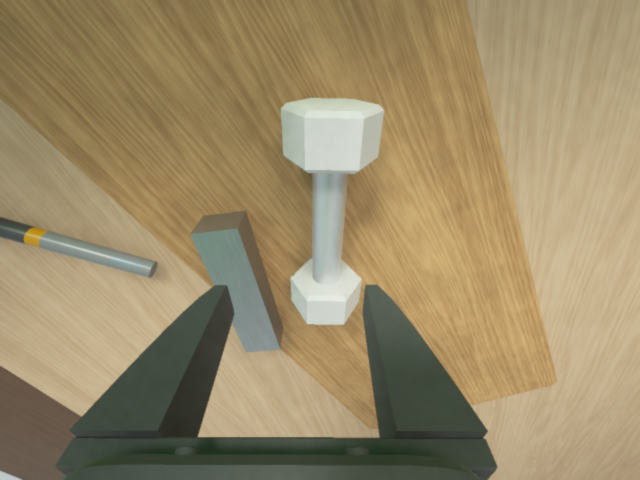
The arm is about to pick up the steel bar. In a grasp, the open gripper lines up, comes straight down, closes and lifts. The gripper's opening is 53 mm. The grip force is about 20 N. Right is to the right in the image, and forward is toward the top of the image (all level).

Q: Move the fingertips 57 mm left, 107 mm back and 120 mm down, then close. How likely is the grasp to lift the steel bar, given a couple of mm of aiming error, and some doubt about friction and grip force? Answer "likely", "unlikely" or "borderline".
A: borderline

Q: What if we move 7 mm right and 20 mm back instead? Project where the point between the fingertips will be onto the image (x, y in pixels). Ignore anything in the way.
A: (316, 330)

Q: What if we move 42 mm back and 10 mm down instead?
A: (302, 341)
